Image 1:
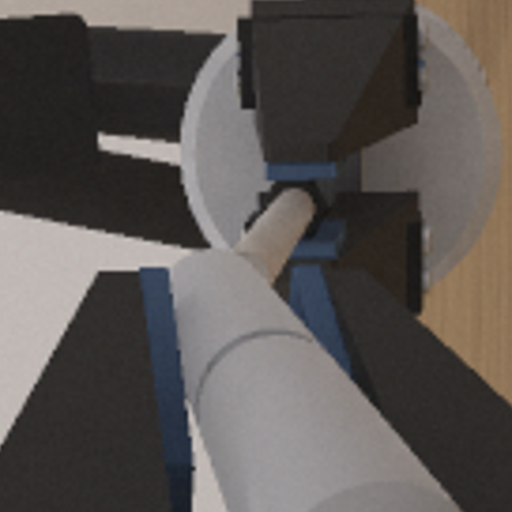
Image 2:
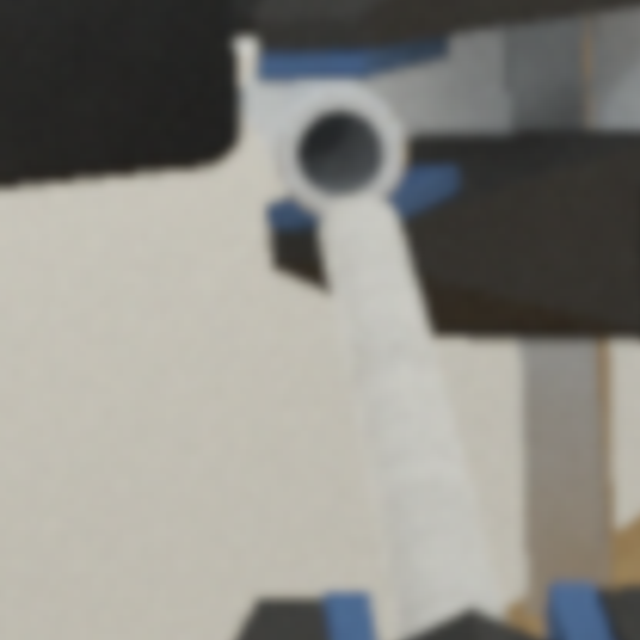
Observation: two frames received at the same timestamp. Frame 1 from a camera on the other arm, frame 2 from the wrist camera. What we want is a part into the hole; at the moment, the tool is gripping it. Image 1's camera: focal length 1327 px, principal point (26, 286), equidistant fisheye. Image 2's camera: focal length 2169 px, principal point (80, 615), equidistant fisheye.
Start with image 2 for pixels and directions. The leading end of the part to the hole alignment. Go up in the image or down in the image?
up
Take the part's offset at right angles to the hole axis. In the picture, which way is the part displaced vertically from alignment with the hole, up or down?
Down
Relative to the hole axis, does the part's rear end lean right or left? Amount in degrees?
right, 1 degree
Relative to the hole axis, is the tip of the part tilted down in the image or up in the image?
up
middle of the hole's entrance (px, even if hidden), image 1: (211, 302)
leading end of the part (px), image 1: (242, 280)
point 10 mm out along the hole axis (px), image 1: (199, 282)
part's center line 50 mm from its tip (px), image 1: (291, 213)
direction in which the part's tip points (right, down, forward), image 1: [-0.29, 0.18, -0.94]
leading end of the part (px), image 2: (359, 231)
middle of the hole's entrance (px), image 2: (340, 153)
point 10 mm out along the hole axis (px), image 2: (352, 166)
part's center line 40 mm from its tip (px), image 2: (429, 525)
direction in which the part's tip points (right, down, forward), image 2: [0.02, -0.54, 0.84]
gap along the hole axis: 11.8 mm
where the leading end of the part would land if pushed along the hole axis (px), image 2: (345, 210)
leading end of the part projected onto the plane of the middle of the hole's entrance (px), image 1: (260, 303)
